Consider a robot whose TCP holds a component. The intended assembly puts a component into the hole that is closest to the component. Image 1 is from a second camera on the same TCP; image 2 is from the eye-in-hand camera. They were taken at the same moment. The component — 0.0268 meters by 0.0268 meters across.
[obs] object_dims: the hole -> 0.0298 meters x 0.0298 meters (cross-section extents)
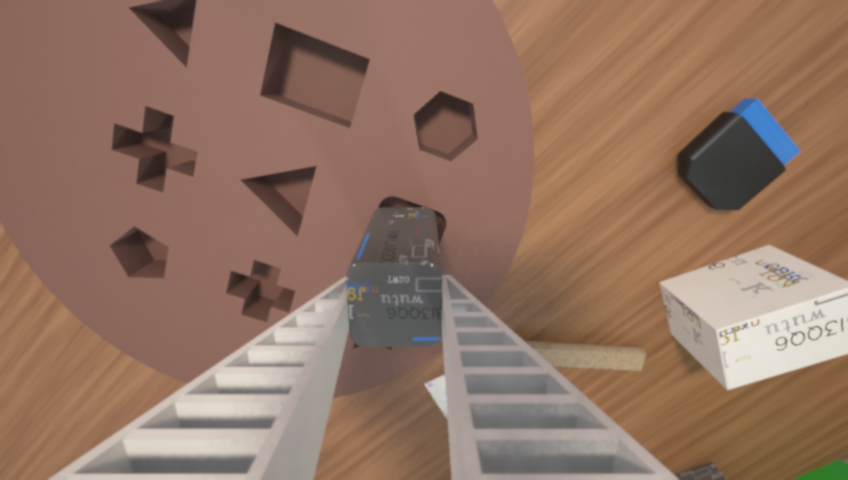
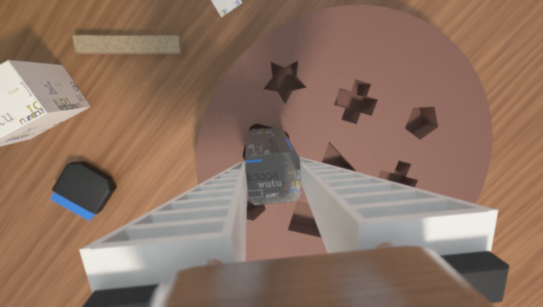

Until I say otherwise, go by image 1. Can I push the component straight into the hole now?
No. Twist the component 19.9 degrees clockwise, as seen from its rear end. Then slide it straight in.
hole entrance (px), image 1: (405, 235)
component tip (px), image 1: (404, 238)
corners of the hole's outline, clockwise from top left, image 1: (383, 192), (450, 215), (426, 276), (362, 255)
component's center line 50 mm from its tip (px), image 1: (397, 288)
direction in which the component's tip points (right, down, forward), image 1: [0.01, -0.33, 0.94]
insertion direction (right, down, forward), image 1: [0.00, -0.36, 0.93]
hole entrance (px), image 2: (265, 146)
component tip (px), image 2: (266, 146)
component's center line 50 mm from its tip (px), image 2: (271, 170)
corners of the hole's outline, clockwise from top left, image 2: (251, 121), (291, 132), (279, 170), (240, 160)
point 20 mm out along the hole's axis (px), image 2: (267, 153)
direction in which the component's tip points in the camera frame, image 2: [-0.07, -0.29, 0.95]
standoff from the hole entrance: 1.7 mm
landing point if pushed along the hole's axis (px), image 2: (266, 146)
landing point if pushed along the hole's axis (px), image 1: (404, 236)
